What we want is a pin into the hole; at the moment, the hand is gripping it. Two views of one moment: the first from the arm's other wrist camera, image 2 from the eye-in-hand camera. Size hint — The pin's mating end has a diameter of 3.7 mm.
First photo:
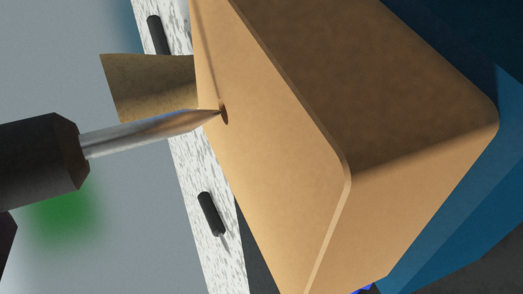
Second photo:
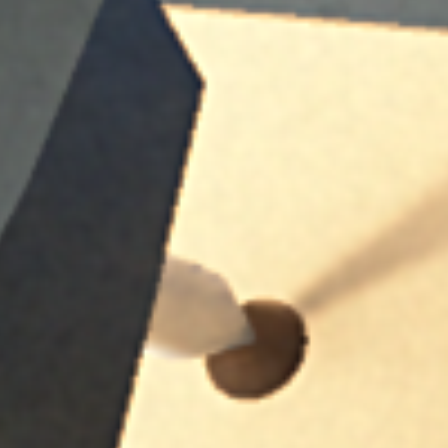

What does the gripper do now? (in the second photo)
It's lined up and straight, so guide it straight in.
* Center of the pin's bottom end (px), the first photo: (221, 111)
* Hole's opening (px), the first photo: (223, 111)
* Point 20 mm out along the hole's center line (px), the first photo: (87, 149)
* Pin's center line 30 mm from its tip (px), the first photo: (4, 167)
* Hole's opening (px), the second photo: (256, 349)
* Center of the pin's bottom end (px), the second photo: (248, 337)
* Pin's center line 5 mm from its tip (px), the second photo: (194, 316)
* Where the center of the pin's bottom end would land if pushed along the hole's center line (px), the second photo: (249, 337)
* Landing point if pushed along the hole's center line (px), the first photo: (222, 111)
